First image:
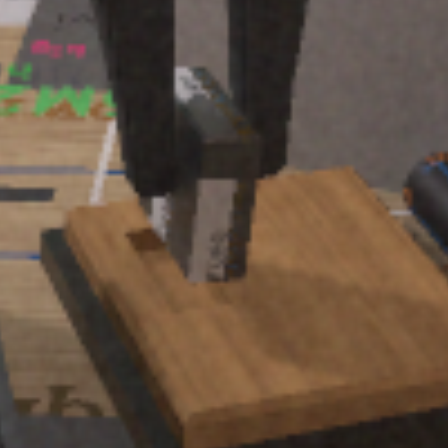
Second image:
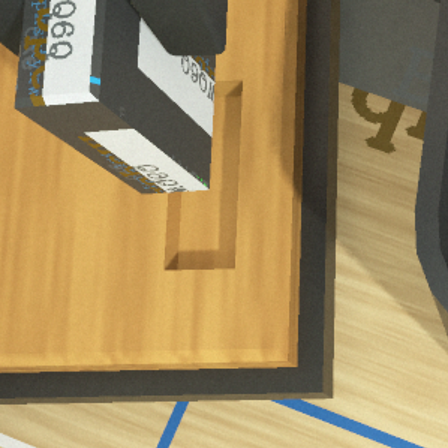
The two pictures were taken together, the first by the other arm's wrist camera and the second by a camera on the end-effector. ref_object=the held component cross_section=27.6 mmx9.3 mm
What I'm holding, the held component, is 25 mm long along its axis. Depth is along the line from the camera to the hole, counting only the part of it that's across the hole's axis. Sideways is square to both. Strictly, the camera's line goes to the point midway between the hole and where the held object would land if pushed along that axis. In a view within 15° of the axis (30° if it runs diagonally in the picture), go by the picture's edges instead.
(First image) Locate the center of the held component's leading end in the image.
[189, 242]
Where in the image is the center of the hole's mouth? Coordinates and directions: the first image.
[176, 266]
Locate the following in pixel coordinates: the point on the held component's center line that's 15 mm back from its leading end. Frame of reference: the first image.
[199, 159]
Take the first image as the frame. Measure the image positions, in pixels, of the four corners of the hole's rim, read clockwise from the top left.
[124, 232], [179, 223], [232, 303], [172, 313]
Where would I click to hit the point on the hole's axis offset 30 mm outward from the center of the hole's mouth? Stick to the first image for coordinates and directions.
[176, 104]
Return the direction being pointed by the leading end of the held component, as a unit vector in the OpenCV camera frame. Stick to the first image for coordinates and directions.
[-0.15, 0.81, 0.57]
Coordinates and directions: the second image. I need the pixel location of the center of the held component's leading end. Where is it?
[183, 95]
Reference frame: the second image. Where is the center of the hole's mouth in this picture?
[204, 173]
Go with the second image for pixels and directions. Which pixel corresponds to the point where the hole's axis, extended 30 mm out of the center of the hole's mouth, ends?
[99, 60]
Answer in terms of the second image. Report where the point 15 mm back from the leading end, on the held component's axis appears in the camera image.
[119, 32]
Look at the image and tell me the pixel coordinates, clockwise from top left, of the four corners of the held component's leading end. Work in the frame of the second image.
[161, 8], [216, 3], [207, 187], [150, 191]
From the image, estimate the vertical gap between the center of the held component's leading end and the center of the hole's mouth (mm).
8.5
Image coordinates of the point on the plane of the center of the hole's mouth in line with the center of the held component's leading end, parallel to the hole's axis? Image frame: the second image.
[207, 124]
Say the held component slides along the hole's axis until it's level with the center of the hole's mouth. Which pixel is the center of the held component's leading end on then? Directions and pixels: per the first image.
[189, 288]
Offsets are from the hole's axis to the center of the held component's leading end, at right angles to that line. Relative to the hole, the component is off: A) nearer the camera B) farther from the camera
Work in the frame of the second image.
B
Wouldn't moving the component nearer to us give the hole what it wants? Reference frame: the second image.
Yes
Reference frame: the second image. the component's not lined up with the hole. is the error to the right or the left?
to the right
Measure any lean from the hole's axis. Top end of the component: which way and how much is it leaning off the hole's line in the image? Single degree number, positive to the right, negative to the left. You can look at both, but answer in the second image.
-5°
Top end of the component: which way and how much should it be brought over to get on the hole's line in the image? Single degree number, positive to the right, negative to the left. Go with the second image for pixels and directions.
5°
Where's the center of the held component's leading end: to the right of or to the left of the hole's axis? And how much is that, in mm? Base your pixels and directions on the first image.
2.1 mm right
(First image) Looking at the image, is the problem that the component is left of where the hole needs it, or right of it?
It's right of it.
